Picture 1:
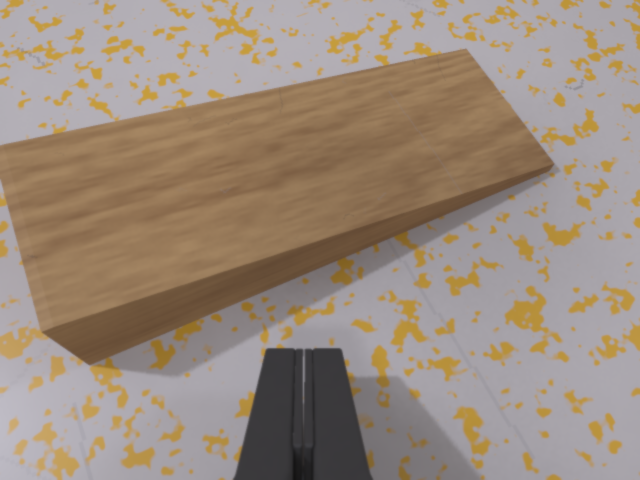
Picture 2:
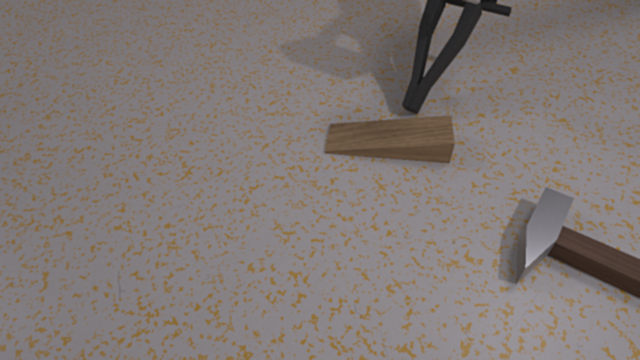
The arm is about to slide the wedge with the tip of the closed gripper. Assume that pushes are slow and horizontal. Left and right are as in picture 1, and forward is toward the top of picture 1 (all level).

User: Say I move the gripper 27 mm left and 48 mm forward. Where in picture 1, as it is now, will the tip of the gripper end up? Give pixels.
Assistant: (178, 162)

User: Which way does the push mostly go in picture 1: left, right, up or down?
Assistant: up

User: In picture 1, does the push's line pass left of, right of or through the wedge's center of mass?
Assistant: Left of it

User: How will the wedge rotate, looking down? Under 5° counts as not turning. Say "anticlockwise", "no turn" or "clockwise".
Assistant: clockwise
